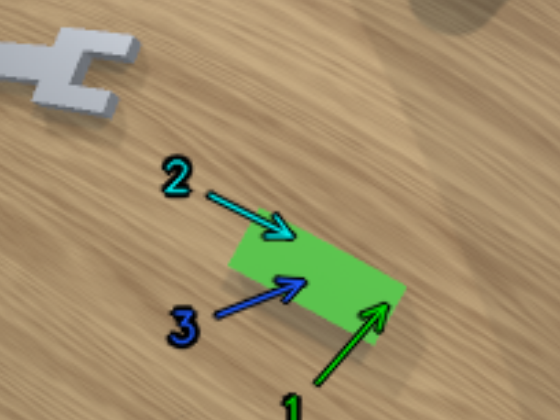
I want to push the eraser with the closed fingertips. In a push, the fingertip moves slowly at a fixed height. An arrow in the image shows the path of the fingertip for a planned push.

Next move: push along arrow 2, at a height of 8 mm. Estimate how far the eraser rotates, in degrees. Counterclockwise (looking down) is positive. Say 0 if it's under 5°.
-15
